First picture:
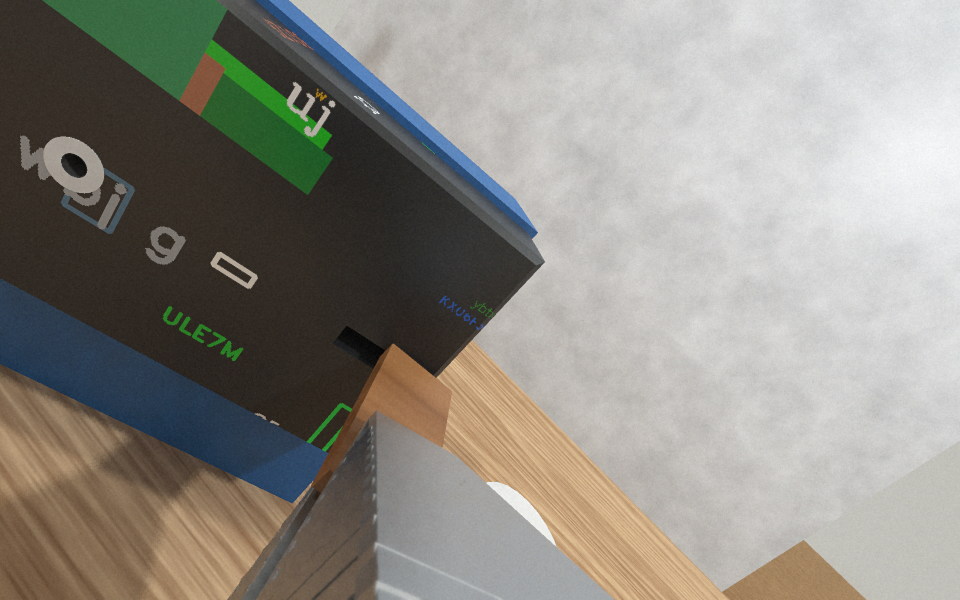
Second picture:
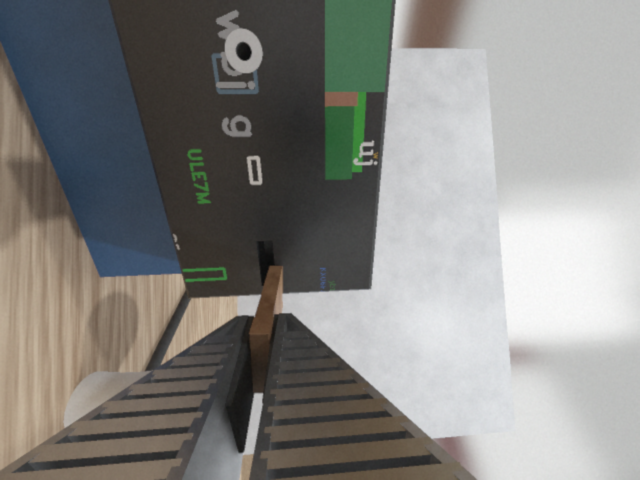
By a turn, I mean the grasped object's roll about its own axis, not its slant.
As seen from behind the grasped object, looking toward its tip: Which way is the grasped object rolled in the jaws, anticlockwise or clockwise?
Clockwise
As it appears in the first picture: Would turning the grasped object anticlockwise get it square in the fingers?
Yes
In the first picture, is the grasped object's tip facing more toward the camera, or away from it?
Away
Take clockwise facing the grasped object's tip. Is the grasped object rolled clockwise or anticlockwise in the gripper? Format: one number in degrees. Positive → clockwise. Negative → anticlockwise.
-3
